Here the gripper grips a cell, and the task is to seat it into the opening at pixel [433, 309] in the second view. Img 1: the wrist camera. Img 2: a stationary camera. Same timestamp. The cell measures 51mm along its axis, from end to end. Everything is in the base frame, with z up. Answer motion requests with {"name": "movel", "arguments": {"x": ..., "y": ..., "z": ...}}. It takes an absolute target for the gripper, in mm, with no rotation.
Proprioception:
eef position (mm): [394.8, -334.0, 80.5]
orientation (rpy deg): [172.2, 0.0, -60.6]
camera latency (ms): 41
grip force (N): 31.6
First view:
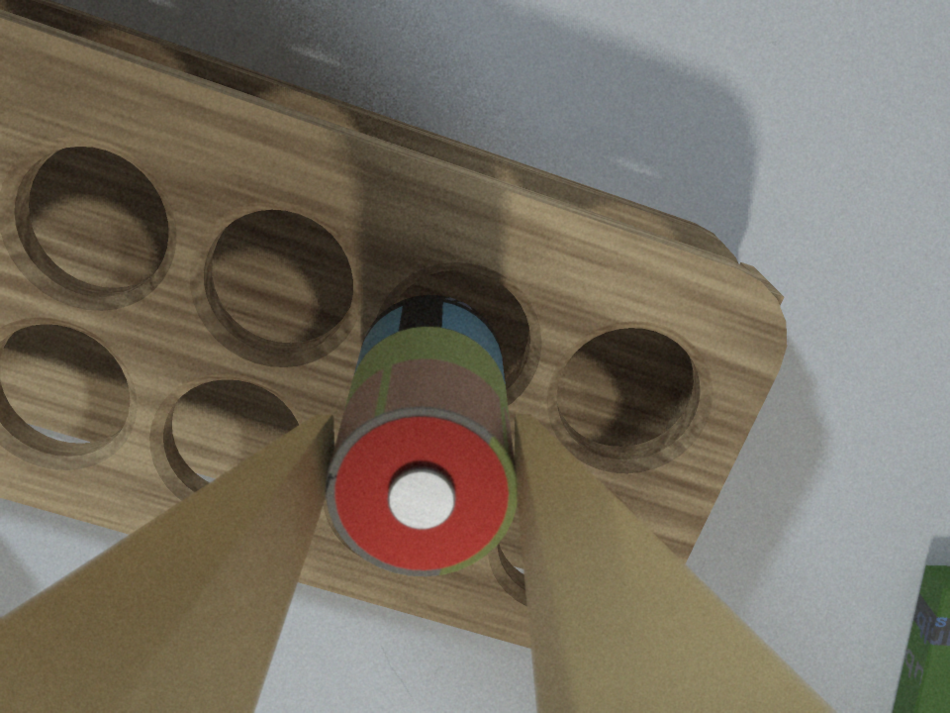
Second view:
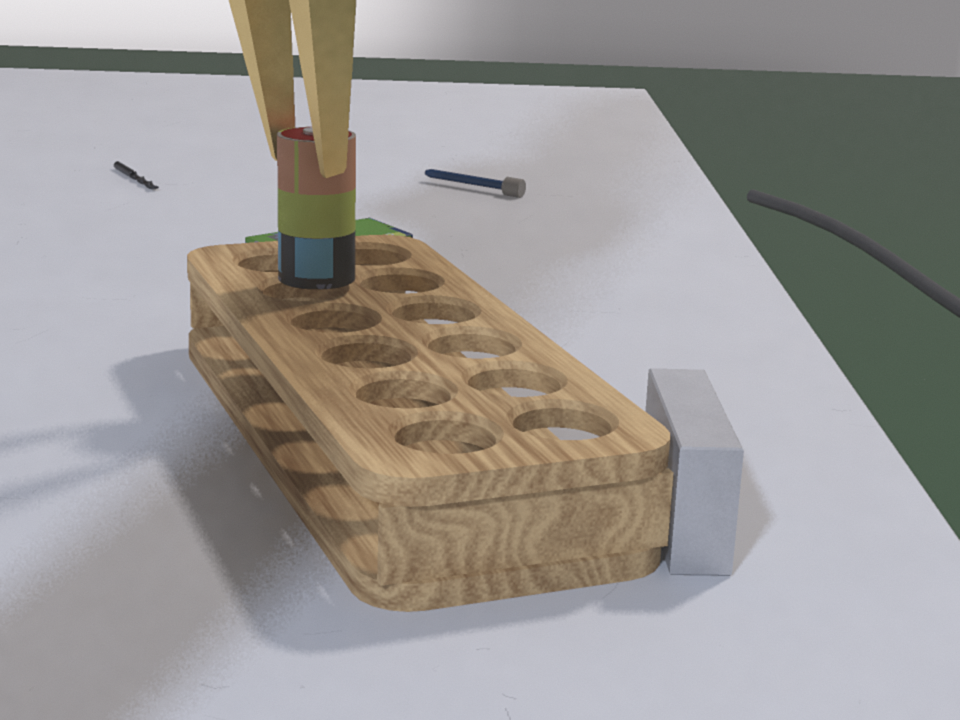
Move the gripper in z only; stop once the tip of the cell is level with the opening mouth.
{"name": "movel", "arguments": {"x": 394.8, "y": -334.0, "z": 77.0}}

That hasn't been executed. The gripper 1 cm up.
{"name": "movel", "arguments": {"x": 394.8, "y": -334.0, "z": 90.5}}

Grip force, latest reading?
31.6 N
